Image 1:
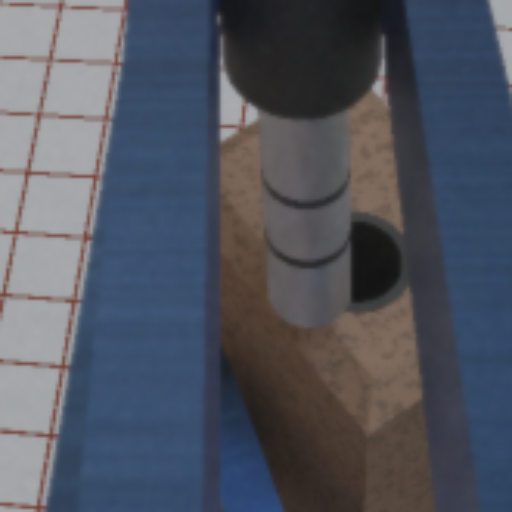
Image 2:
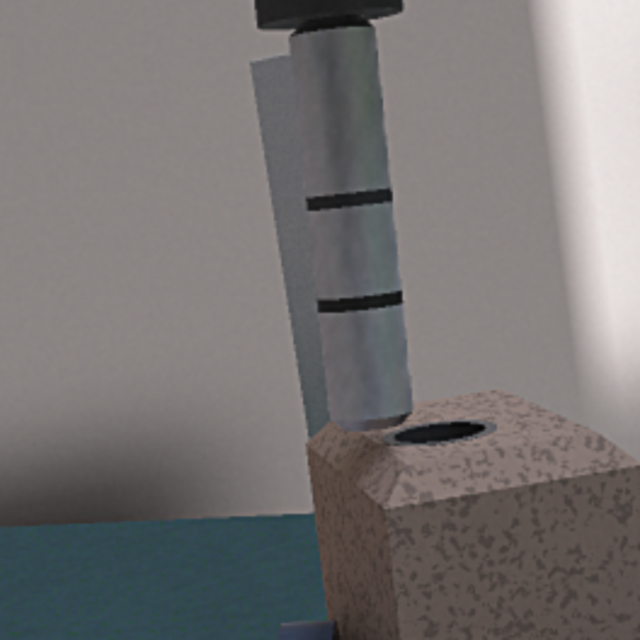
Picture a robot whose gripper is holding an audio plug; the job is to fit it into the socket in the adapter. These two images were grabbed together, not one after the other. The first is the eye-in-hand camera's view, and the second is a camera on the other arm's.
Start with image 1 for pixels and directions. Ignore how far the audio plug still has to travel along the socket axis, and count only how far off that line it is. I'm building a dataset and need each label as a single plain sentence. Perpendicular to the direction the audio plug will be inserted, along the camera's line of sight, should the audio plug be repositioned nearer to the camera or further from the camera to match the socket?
It should be repositioned further from the camera.
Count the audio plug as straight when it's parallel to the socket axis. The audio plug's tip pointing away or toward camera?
toward
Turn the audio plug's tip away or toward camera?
away
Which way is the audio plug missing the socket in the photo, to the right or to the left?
It's missing it to the left.
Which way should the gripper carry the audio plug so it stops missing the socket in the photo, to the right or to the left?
It should carry it to the right.
